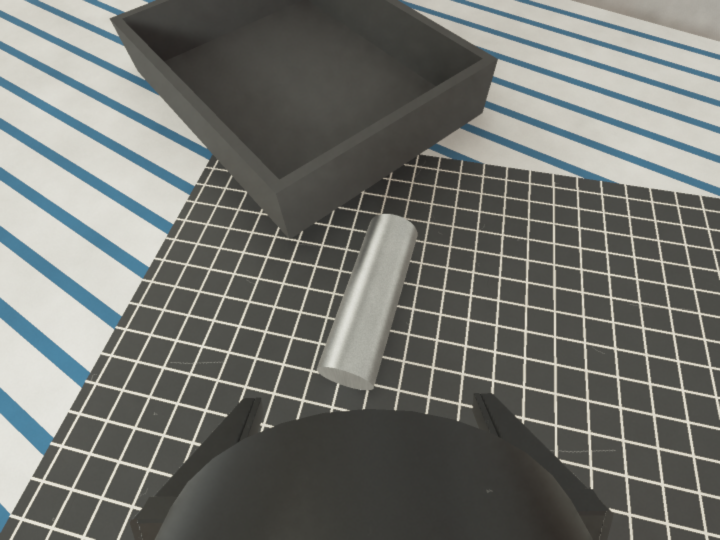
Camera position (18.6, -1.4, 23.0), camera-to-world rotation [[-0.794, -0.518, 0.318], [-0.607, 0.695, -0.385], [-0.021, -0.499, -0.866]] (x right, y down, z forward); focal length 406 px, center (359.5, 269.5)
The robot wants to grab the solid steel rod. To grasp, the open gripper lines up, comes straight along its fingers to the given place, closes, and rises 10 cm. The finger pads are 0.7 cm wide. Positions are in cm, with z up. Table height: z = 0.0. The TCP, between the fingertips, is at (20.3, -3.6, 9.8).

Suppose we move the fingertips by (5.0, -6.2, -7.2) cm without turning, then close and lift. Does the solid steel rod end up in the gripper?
No.
